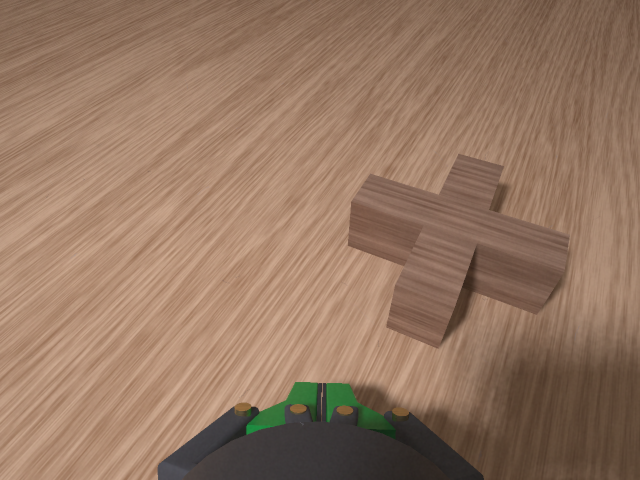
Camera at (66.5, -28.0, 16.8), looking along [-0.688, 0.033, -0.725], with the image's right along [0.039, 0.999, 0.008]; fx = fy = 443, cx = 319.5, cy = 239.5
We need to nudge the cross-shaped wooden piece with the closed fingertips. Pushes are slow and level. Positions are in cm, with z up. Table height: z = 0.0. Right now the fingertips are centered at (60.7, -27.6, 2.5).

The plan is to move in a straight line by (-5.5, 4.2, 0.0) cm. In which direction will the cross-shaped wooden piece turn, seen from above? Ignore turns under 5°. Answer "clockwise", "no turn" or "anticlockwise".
no turn

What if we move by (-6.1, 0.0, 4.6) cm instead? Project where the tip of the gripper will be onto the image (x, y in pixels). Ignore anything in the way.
(315, 182)

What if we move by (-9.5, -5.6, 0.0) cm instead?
(193, 215)

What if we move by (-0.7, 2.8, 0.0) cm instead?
(404, 388)
